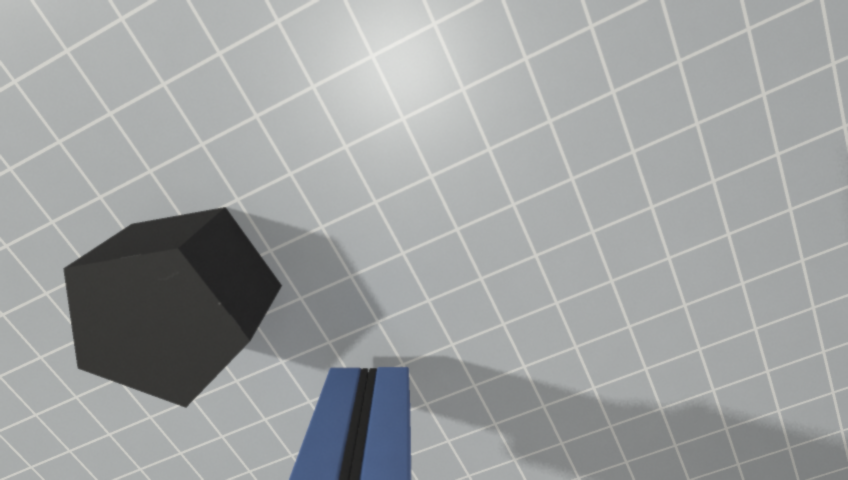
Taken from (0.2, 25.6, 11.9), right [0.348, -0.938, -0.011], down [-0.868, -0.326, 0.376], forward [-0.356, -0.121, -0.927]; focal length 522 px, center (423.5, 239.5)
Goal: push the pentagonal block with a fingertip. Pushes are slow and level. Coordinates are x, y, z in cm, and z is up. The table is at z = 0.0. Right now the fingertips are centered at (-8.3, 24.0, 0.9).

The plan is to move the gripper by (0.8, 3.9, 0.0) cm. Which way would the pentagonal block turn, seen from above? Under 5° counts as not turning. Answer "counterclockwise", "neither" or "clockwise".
neither

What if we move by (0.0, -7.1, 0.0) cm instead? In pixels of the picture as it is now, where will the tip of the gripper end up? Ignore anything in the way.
(618, 465)

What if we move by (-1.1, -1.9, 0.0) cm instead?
(425, 442)
